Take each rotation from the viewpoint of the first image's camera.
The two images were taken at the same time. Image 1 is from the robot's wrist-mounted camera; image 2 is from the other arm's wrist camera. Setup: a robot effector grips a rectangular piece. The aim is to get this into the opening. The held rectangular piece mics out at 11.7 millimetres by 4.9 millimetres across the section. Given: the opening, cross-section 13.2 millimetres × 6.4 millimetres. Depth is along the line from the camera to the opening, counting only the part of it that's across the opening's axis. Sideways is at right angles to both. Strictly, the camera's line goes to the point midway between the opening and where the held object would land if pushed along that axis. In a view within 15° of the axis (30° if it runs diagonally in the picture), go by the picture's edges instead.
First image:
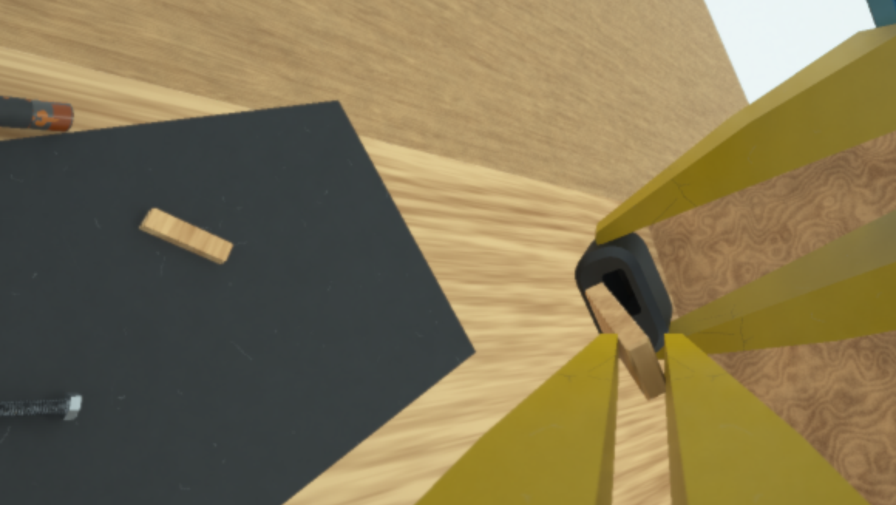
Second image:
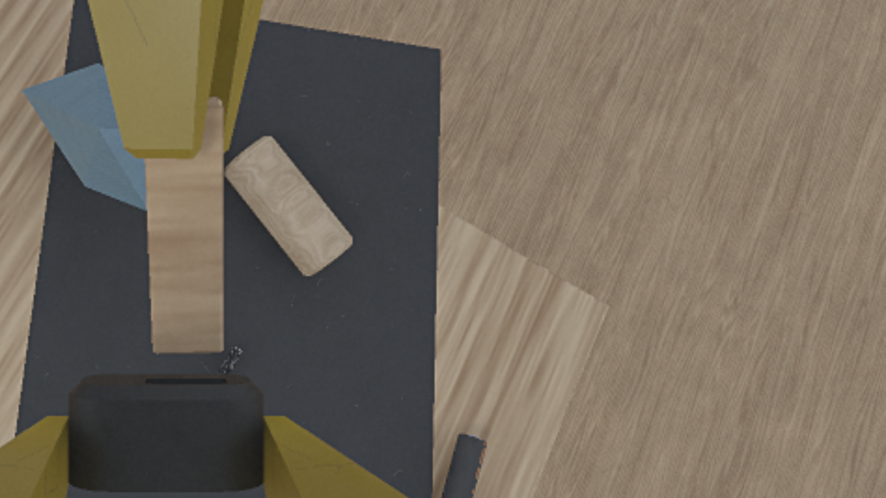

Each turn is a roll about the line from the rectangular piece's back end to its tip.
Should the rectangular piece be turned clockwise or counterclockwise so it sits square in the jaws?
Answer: clockwise

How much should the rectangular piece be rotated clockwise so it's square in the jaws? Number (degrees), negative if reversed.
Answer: 22
